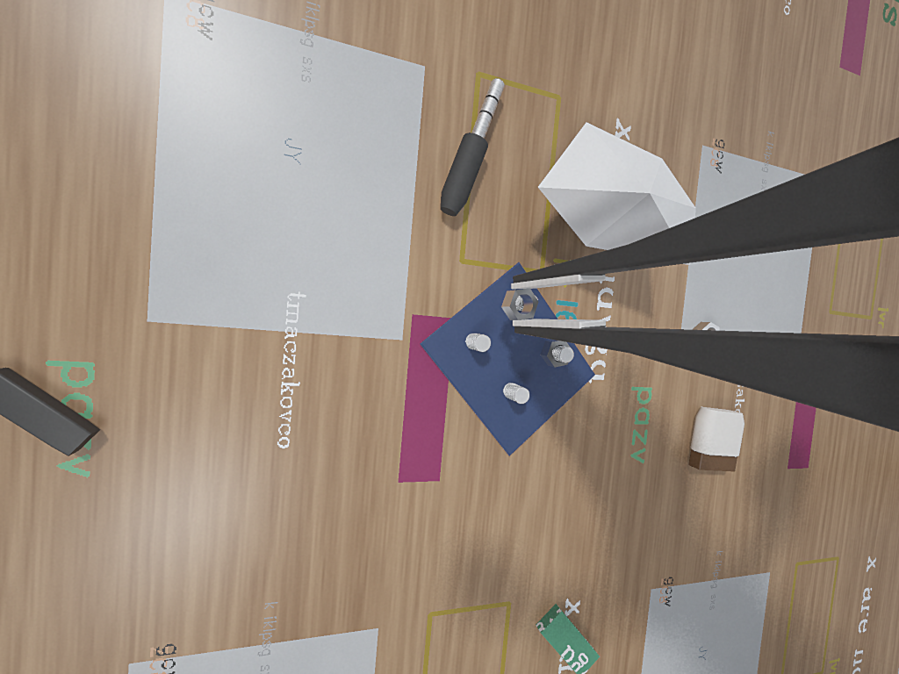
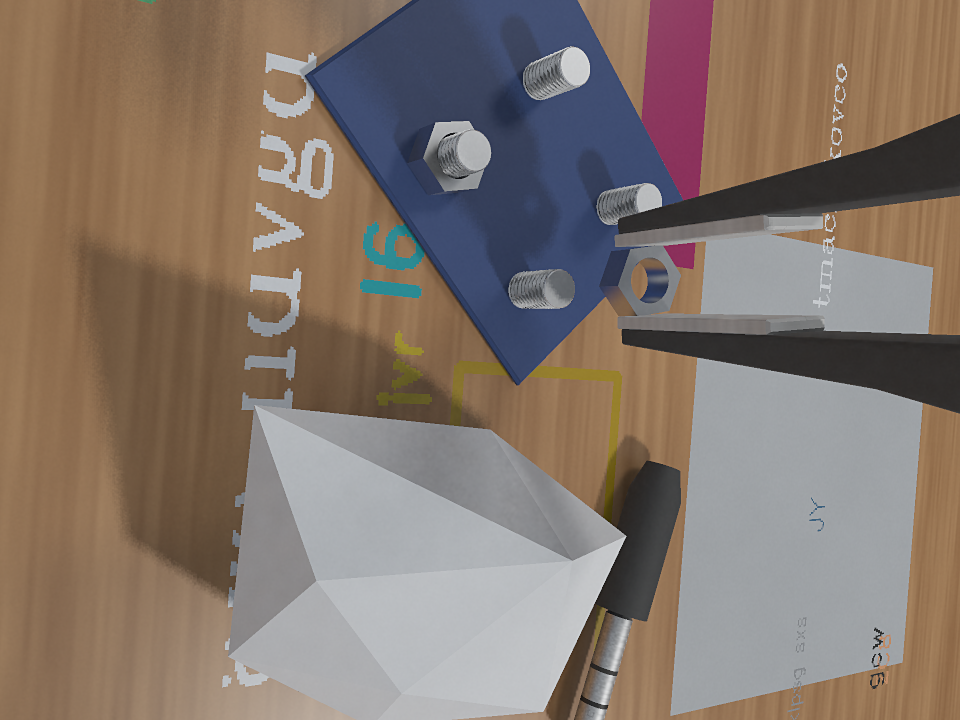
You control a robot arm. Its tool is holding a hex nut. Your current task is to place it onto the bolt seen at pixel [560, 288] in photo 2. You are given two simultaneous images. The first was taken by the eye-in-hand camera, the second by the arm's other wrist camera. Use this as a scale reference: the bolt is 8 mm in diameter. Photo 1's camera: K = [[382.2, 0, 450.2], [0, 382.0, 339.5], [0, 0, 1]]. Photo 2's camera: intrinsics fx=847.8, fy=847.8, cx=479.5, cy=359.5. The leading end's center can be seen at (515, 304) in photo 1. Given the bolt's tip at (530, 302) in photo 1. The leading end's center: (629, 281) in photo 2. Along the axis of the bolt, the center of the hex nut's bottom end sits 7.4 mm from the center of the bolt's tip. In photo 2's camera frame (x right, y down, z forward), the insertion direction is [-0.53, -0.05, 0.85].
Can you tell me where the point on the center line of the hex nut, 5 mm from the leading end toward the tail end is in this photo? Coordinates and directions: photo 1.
(521, 304)
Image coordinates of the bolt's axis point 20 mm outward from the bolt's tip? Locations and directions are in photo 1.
(554, 300)
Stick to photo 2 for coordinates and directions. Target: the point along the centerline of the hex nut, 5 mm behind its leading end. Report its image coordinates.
(644, 280)
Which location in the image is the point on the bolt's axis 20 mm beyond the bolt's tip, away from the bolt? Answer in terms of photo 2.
(628, 286)
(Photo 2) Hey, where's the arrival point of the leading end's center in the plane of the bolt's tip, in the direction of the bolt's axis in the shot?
(605, 282)
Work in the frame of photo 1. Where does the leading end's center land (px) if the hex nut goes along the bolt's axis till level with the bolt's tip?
(508, 305)
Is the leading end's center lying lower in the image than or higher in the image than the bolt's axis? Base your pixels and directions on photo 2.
higher
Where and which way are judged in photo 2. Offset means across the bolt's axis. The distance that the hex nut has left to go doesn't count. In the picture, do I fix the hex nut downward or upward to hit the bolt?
Fix it downward in the picture.
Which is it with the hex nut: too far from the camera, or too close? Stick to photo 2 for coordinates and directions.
Too far from the camera, 12 mm.
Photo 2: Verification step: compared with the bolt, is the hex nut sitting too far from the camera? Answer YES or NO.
YES
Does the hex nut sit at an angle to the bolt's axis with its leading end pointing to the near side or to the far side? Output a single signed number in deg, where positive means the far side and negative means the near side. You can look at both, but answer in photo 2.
7
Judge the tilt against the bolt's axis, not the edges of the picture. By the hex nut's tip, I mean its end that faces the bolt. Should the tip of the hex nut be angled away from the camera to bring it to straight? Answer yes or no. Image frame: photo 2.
no
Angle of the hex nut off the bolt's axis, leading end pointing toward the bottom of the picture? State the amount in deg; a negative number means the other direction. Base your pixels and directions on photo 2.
0
